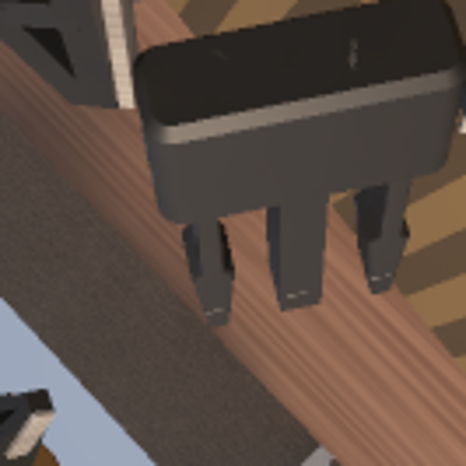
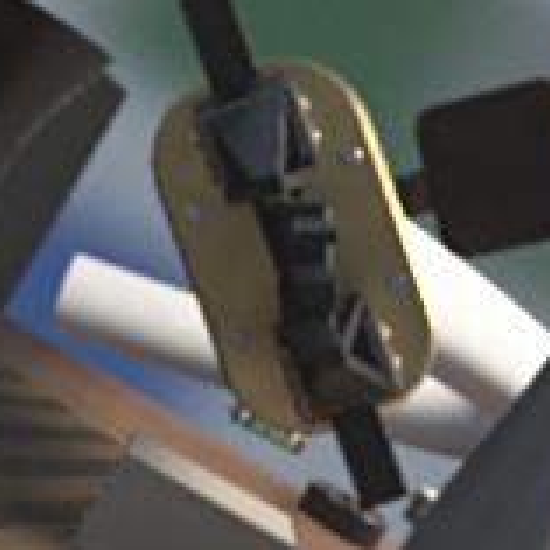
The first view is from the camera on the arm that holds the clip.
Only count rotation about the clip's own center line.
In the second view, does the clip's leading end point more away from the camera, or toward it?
Toward
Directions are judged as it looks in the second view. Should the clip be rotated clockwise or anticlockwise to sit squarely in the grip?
Anticlockwise
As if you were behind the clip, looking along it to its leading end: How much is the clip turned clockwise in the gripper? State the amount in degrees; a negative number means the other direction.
-17
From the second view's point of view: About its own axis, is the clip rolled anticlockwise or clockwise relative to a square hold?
Clockwise
